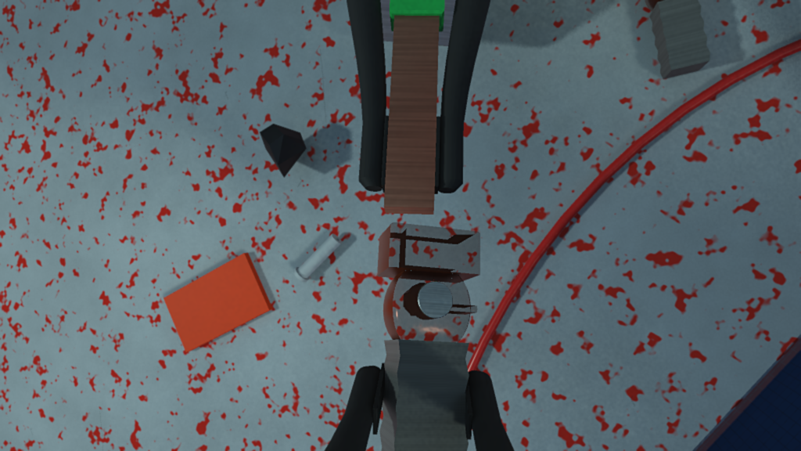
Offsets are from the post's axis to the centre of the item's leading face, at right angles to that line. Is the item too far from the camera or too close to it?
Too far from the camera, by 2 mm.

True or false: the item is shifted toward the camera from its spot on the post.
False

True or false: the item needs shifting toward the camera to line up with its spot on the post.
True

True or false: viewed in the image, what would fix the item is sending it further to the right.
False

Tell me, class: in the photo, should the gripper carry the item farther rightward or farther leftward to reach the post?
It should carry it farther leftward.

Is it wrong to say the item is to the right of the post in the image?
No
